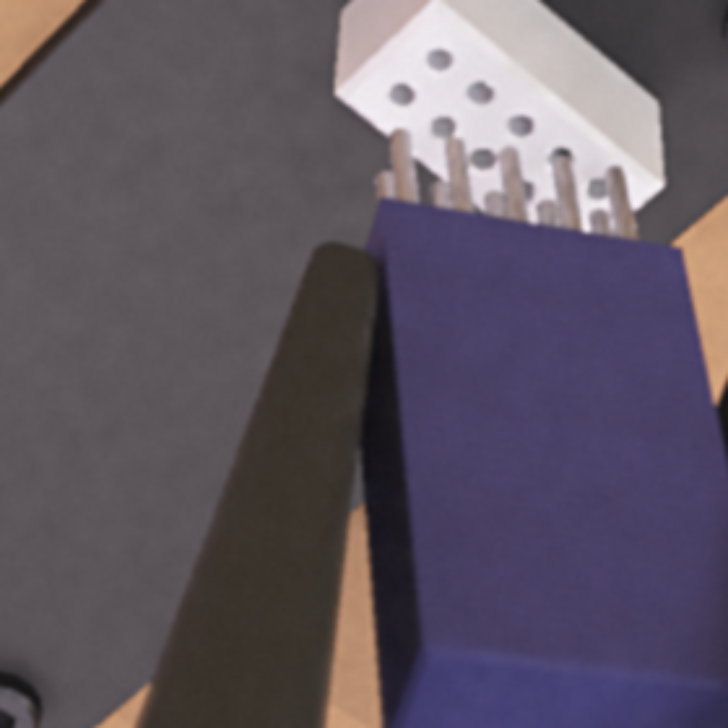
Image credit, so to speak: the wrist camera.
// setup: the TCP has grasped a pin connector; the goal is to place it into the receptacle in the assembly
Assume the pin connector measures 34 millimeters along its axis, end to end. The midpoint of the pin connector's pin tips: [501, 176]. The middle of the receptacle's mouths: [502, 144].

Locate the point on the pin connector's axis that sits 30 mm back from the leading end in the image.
[569, 653]
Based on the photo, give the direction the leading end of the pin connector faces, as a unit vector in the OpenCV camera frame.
[-0.13, -0.71, 0.69]
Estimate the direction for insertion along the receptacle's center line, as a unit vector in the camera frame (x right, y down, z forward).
[-0.04, -0.66, 0.75]
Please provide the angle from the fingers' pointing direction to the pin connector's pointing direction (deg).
10 deg
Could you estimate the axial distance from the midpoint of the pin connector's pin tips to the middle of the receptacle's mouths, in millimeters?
2.6 mm
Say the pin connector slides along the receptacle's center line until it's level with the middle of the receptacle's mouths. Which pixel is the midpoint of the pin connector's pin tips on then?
[501, 145]
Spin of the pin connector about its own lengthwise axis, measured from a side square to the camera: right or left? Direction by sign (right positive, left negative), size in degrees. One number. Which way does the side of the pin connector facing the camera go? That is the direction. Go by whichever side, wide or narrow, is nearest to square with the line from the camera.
+22
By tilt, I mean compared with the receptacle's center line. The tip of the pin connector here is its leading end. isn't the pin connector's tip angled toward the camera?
yes
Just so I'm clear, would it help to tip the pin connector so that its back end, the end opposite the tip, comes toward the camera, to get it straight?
Yes
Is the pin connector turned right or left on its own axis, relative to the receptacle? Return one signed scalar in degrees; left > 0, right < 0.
+28
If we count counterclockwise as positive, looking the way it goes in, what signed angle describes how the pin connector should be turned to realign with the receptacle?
-28°
